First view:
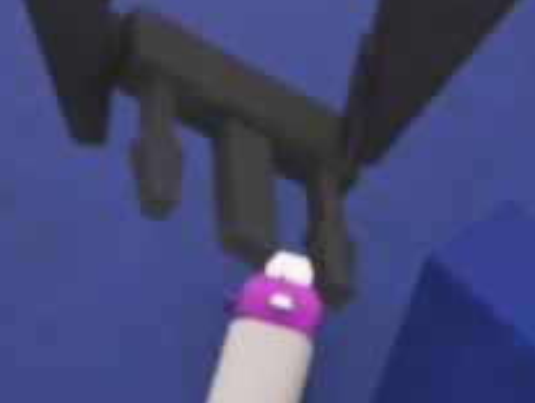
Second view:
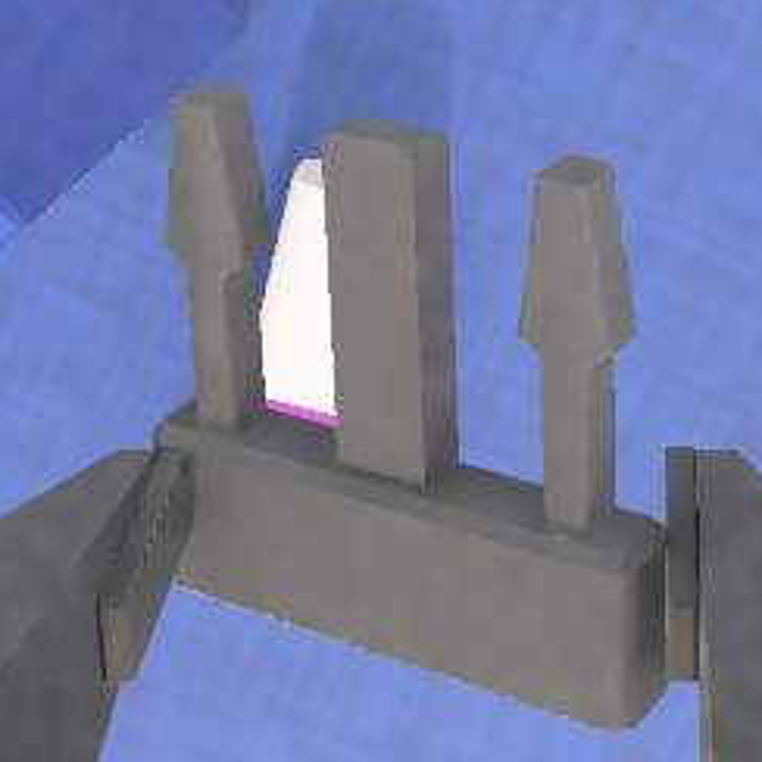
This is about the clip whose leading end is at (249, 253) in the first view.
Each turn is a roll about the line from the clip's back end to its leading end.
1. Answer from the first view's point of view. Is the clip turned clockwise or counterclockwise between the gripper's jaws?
clockwise

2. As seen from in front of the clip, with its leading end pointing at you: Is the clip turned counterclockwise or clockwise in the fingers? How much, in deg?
clockwise, 28°

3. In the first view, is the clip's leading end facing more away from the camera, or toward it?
toward
